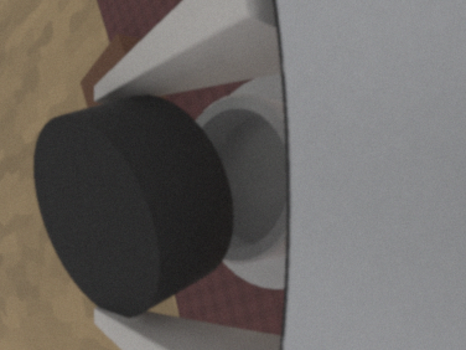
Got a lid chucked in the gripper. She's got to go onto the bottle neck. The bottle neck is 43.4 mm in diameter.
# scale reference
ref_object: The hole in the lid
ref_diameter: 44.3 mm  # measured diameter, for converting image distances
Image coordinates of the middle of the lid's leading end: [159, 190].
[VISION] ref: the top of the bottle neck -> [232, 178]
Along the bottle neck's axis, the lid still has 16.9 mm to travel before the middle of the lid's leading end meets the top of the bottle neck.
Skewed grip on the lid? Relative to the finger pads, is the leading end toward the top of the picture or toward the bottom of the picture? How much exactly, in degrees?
up, 19 degrees
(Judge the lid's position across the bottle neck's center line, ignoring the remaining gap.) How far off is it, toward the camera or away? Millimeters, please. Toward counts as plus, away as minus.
-8.8 mm
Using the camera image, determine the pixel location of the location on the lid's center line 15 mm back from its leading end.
[111, 210]
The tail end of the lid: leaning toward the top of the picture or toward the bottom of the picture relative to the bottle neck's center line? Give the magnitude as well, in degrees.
down, 19 degrees
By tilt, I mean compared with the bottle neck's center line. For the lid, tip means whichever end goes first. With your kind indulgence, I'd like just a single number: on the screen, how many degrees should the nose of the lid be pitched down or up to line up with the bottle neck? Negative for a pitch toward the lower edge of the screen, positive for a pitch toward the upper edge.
-19°
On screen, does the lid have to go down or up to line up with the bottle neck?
Up
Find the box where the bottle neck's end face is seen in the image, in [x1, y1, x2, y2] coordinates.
[178, 96, 299, 260]
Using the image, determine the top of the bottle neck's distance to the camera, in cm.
12.1 cm
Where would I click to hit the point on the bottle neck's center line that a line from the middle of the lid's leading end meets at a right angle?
[184, 175]
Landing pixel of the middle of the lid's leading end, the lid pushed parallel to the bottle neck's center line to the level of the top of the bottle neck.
[207, 191]
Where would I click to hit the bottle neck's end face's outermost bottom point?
[228, 260]
